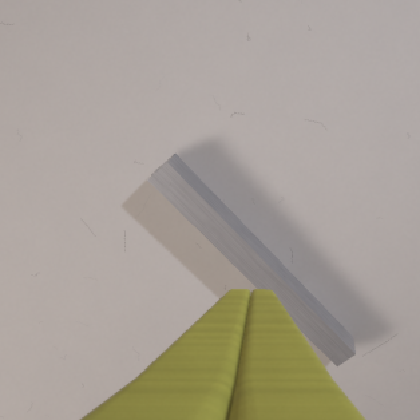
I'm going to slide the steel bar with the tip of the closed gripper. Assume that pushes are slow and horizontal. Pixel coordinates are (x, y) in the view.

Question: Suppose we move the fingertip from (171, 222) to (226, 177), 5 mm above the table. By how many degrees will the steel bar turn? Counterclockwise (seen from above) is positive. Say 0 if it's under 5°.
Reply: -22
